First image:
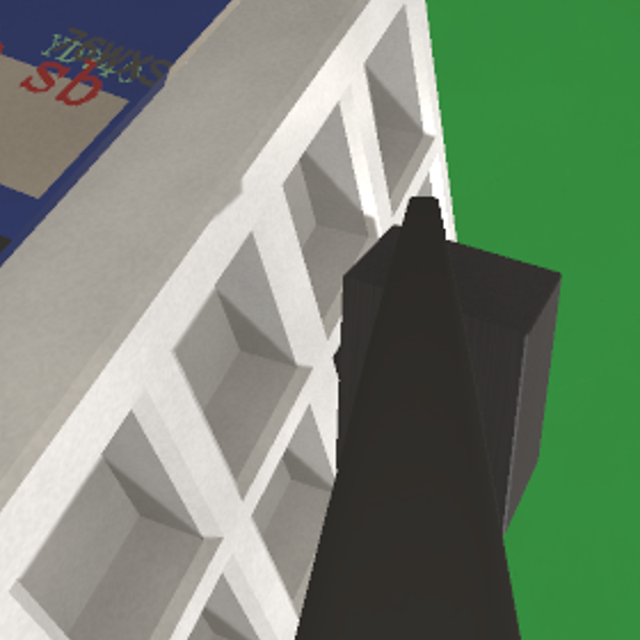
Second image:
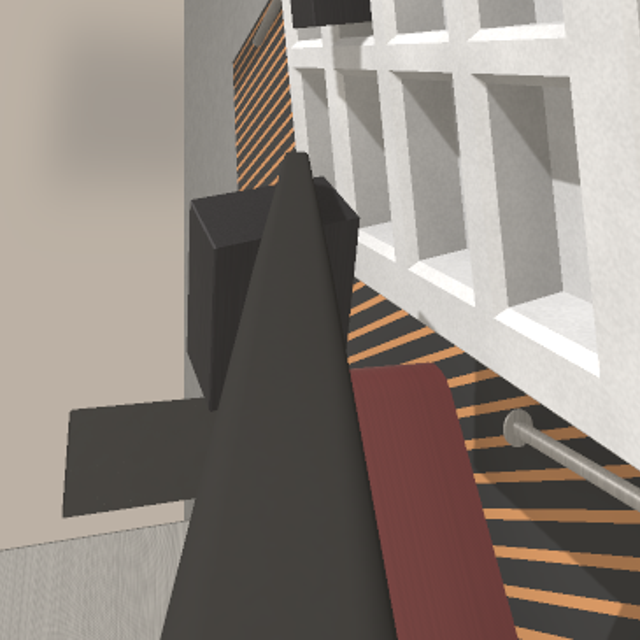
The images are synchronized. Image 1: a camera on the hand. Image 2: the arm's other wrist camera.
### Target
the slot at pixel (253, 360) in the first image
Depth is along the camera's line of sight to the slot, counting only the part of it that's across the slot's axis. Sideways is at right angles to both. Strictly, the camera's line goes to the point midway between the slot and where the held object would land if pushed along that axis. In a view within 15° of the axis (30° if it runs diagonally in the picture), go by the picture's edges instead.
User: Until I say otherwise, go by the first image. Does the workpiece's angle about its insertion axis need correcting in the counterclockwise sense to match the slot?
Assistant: Yes.
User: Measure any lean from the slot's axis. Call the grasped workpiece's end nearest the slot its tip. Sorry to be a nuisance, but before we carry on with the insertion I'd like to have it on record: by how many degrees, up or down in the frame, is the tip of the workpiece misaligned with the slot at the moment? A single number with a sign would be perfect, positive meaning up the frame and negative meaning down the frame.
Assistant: +3°
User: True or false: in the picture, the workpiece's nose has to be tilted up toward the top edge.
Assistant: False
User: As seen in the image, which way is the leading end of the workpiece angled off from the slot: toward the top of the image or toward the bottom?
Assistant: top
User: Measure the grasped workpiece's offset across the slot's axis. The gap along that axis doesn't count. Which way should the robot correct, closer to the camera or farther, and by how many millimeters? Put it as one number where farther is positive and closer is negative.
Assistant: +12.4 mm
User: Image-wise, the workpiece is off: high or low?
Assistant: High
